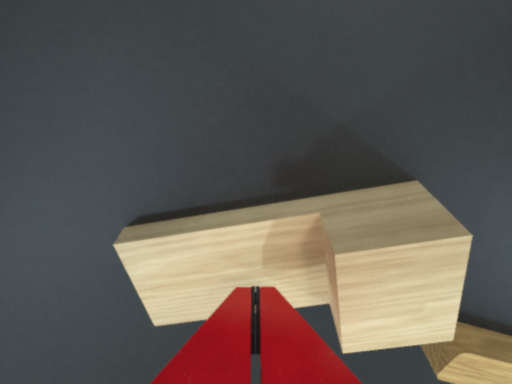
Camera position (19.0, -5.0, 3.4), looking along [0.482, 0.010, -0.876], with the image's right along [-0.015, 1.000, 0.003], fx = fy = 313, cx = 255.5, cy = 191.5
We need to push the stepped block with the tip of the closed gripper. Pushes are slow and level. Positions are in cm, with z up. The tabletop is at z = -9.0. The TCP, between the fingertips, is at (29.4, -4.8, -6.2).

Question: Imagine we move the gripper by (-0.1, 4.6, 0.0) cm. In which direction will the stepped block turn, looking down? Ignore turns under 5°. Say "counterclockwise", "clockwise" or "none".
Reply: none
